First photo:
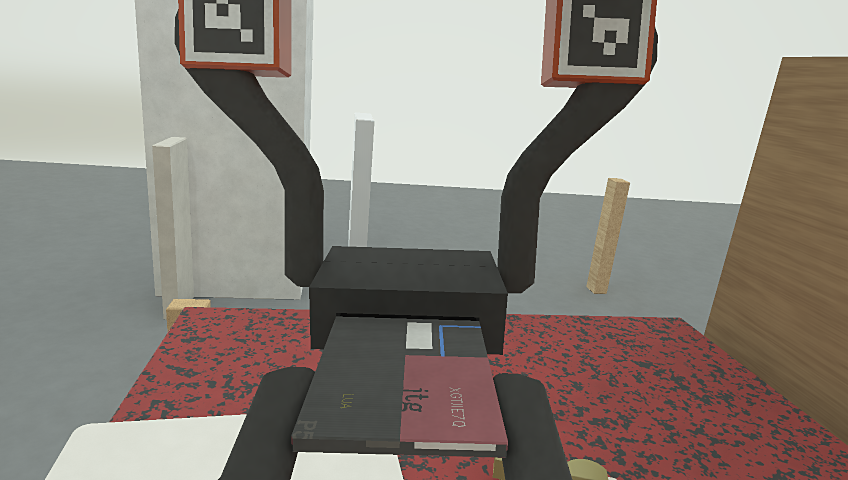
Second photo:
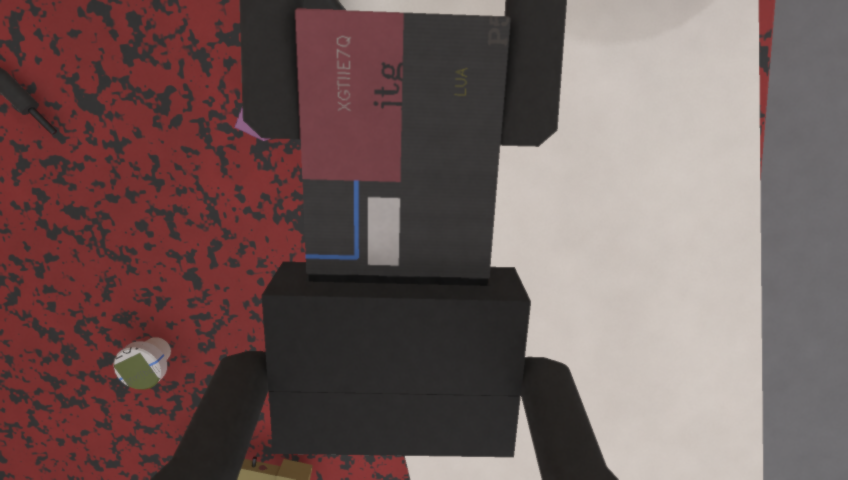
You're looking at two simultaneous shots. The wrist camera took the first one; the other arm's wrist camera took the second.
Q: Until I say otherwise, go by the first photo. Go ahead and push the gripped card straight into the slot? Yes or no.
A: Yes. It's lined up and straight, so push it straight in.

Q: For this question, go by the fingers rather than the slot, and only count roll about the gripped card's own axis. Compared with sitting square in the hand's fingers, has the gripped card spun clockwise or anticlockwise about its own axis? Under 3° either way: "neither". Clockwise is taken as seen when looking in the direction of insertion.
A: neither
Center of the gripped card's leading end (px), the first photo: (407, 324)
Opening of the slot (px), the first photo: (407, 321)
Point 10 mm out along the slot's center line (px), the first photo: (405, 349)
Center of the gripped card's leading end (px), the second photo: (398, 274)
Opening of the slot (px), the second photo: (398, 280)
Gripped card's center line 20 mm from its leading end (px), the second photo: (401, 120)
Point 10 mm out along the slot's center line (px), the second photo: (399, 207)
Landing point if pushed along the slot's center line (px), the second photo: (398, 280)
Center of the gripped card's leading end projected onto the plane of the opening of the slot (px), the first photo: (407, 321)
